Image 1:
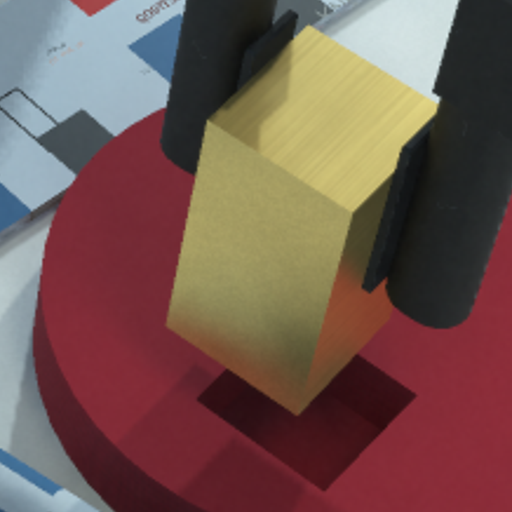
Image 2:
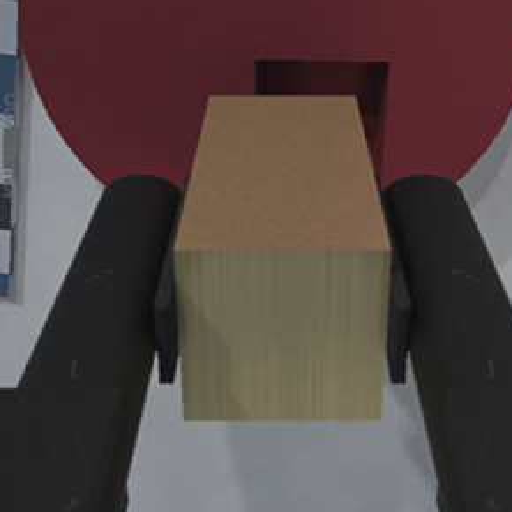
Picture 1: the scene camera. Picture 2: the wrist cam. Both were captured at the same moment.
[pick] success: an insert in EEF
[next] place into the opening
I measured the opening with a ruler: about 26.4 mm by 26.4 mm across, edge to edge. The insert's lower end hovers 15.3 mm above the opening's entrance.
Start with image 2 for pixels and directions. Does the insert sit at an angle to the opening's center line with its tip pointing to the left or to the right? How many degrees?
0°
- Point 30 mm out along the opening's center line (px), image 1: (336, 288)
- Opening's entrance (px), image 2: (320, 122)
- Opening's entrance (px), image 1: (306, 397)
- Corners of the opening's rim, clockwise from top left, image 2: (255, 59), (389, 62), (381, 182), (254, 180)
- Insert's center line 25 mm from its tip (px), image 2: (282, 230)
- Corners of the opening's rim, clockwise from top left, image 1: (194, 399), (289, 307), (417, 395), (324, 492)
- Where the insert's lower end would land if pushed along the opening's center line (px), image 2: (282, 129)
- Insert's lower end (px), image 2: (282, 161)
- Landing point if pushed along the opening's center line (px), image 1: (264, 376)

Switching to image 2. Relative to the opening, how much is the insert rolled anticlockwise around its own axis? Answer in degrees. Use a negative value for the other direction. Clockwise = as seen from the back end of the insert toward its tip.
+1
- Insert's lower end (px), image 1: (277, 322)
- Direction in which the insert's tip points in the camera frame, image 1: [-0.02, 0.65, 0.76]

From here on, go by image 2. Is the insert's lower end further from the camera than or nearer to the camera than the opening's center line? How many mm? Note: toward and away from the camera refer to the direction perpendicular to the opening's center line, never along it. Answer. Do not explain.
1 mm further

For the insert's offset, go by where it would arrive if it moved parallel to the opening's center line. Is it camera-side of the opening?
No.
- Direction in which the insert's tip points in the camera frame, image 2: [0.00, -0.37, 0.93]
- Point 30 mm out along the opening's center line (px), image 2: (328, 192)

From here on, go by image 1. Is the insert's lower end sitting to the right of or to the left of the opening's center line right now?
Left

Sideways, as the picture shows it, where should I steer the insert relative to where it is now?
Further right

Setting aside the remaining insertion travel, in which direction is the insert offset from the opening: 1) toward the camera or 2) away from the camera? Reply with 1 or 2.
2

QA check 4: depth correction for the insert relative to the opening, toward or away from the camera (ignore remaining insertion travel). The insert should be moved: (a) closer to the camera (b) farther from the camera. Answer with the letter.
a
